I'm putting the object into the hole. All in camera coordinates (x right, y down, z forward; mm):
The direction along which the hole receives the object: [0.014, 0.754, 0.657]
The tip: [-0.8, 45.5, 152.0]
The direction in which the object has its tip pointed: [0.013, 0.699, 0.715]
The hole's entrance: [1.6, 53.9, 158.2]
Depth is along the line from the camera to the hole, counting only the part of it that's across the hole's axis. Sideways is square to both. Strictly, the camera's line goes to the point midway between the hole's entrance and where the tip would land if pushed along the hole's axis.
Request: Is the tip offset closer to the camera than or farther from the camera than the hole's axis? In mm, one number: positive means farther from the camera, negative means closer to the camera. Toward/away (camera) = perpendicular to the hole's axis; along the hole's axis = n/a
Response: 0.8
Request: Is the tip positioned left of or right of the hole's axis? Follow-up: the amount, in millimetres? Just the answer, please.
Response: left, 2.3 mm
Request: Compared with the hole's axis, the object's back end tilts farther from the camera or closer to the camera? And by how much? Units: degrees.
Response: closer, 5°
